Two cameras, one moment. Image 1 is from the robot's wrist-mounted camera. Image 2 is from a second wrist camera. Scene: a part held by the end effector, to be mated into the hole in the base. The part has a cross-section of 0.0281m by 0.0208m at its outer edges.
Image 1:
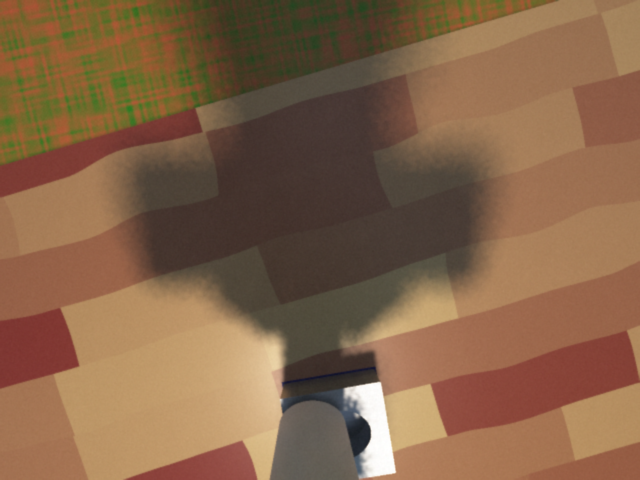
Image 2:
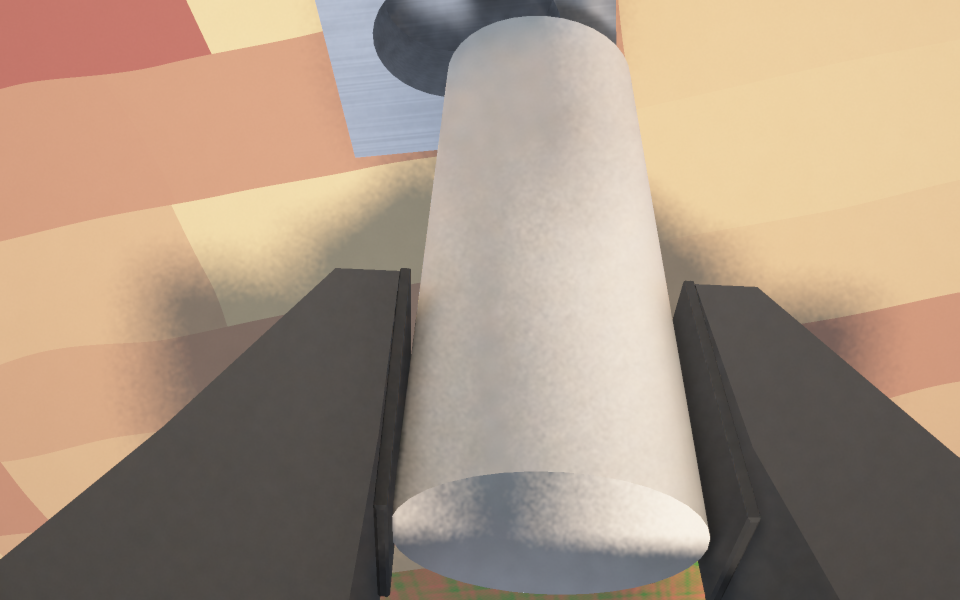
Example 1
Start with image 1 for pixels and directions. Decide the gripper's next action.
Tilt the part's tail end 2° away from the camera, pivoting on its leading end. Roll it 10° counterclockwise, as seen from its tail end. Move the part 11 mm right and 6 mm away from the camera. Then slide it straight in.
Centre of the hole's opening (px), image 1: (338, 436)
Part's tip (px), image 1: (312, 425)
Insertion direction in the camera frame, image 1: [-0.01, 0.03, 1.00]
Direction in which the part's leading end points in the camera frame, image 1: [-0.03, 0.07, 1.00]
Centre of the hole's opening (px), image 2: (466, 34)
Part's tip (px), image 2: (538, 80)
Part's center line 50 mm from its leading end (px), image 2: (543, 312)
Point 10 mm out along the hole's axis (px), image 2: (465, 65)
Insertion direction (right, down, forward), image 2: [0.01, -0.68, 0.74]
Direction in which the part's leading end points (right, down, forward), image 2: [0.04, -0.70, 0.71]
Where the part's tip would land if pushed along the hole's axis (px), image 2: (538, 71)
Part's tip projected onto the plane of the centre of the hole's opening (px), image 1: (312, 422)
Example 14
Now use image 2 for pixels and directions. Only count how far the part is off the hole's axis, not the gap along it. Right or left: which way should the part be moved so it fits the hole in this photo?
left
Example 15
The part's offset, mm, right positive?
11 mm
